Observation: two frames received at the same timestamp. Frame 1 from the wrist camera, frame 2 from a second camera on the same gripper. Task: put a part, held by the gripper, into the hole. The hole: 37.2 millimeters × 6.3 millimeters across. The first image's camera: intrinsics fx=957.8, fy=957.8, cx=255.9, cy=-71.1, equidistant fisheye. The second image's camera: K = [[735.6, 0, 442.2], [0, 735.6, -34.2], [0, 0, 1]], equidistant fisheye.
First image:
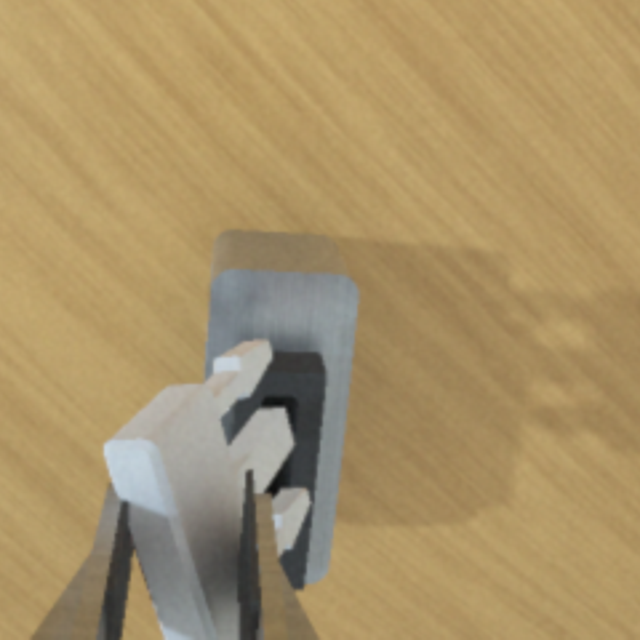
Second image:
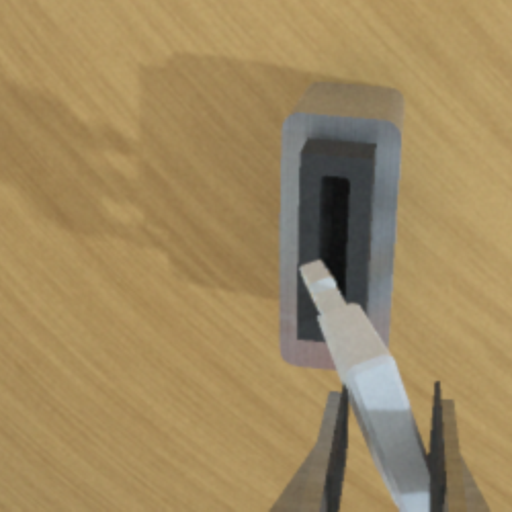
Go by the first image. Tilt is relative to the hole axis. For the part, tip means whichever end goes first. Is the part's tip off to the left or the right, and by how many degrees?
The right, 20°
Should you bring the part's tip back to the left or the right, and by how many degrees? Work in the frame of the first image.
The left, 20°
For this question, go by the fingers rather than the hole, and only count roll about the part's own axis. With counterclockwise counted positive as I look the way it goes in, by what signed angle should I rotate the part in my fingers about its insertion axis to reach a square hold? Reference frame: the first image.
-18°
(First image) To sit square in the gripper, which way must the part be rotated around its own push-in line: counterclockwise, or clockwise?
It must be rotated clockwise, by 18 degrees.
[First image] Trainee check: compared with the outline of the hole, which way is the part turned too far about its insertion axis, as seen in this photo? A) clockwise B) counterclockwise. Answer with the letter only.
B
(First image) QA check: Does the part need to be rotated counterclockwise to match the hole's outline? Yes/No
No
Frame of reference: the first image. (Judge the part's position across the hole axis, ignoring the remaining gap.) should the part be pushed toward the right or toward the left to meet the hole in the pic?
toward the left
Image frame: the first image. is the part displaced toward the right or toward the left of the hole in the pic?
toward the right
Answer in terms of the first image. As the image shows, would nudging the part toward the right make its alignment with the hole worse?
Yes
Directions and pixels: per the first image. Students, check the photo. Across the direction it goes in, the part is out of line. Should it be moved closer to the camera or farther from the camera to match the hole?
Farther
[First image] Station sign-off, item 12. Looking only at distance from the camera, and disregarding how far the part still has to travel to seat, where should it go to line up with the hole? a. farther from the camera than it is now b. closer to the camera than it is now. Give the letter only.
a
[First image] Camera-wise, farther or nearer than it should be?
Nearer
